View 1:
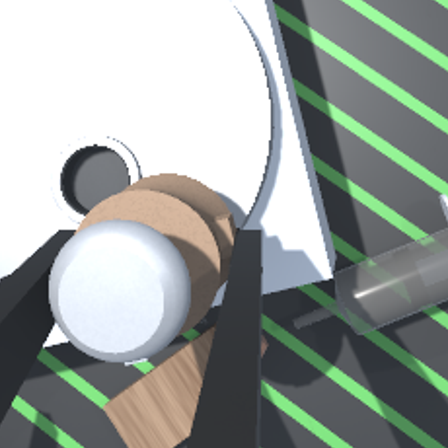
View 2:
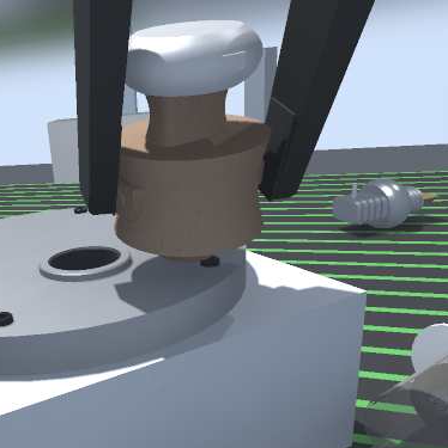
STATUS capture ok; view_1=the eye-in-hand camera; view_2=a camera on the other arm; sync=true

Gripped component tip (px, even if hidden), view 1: (176, 234)
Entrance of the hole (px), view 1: (94, 180)
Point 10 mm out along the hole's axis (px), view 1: (82, 181)
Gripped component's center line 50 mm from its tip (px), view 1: (115, 295)
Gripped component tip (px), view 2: (186, 247)
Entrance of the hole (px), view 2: (84, 257)
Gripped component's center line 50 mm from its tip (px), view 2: (187, 41)
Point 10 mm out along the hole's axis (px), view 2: (80, 223)
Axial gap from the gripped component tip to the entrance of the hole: 3.1 mm
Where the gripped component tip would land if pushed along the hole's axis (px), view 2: (186, 258)
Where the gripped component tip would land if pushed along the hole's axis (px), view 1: (179, 233)
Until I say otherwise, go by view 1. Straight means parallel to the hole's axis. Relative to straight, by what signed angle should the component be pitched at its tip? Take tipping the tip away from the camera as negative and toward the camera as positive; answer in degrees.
-3.1°
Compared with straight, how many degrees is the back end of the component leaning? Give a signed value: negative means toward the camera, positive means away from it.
+3.1°
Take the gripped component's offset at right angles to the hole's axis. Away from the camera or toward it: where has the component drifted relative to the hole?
Toward it
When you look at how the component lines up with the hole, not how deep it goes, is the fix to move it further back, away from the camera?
Yes
